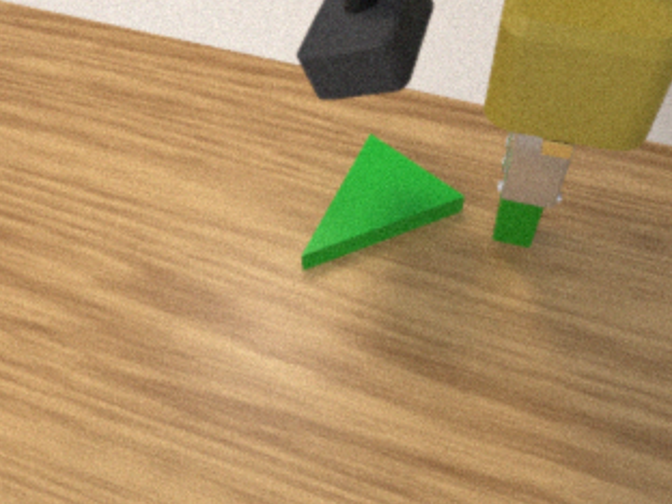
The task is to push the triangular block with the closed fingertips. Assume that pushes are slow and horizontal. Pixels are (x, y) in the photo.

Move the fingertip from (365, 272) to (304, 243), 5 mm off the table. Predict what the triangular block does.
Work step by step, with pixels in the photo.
In the photo, it goes mostly left.
The center of mass is at (380, 199).
The push's line passes below the center of mass.
Pushing left, below the center of mass, turns it clockwise.
Answer: It slides, and turns clockwise by about 25° (seen from above).
